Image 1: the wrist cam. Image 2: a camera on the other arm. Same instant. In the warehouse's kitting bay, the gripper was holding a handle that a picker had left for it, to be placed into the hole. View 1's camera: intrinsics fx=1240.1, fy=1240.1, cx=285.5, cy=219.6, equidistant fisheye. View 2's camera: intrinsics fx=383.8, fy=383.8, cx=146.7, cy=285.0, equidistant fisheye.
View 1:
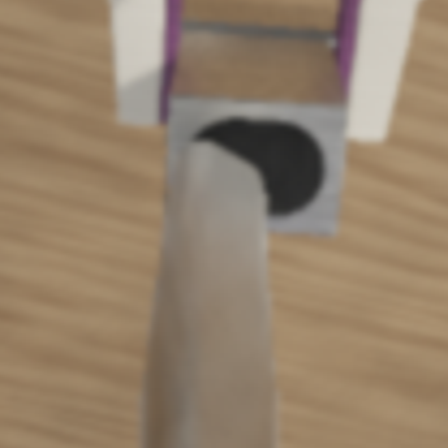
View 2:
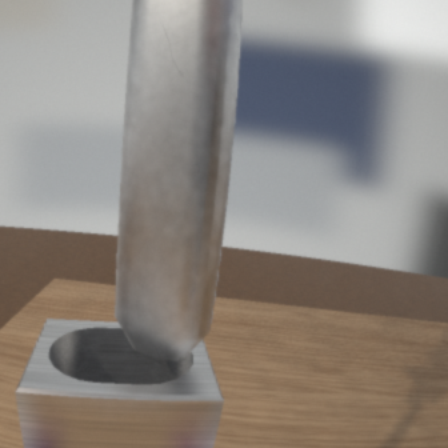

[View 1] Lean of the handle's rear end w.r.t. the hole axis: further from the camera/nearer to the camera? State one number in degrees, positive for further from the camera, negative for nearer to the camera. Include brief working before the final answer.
Leading end at (217, 168)
50 mm back along its center line: (211, 350)
If it were straight, that would be at (211, 349)
The difference has a component of 0.6 px further from the camera
At about 9.76 px/mm, that's 0.6 / 9.76 = 0.1 mm
Its rear end leans asin(0.1 / 50) = 0° that way
=> 0
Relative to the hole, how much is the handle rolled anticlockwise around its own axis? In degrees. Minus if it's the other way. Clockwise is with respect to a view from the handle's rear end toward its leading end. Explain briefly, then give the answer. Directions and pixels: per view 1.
Across its leading end, its midline runs from (193, 154) to (241, 182)
Matched to the hole, that would run from (189, 166) to (246, 170)
So it's rolled about 28° clockwise
=> -28
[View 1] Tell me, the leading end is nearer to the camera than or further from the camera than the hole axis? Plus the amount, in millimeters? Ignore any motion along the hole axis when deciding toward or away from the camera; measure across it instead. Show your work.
View 1: leading end at (217, 168), hole at (255, 168)
View 2: leading end at (159, 348), hole at (121, 352)
Let g be the gap along the axis, d the offset away from view 1's camera, and s the offset to the right in view 1
s ≈ -4.8 mm
In view 1 it looks -0.2 mm out along the axis: 0.33 g + 0.94 d + 0.04 s = -0.2
In view 2 it looks 0.7 mm out along the axis: 0.86 g + 0.52 d - 0.04 s = 0.7
Solving: g = 0.8 mm, d = -0.3 mm
=> Nearer, 0.3 mm
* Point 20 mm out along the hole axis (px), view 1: (257, 226)
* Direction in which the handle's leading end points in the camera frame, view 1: [-0.04, -0.37, 0.93]
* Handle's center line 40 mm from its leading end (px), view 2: (185, 11)
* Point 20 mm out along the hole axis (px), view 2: (129, 191)
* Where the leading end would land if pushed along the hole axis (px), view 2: (158, 353)
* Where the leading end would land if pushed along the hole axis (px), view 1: (218, 166)
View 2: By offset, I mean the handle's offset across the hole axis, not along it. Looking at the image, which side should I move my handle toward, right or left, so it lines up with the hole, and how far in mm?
Left, 4.8 mm
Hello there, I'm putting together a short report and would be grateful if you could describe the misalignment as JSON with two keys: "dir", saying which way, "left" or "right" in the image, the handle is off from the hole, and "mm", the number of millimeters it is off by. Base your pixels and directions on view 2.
{"dir": "right", "mm": 4.8}
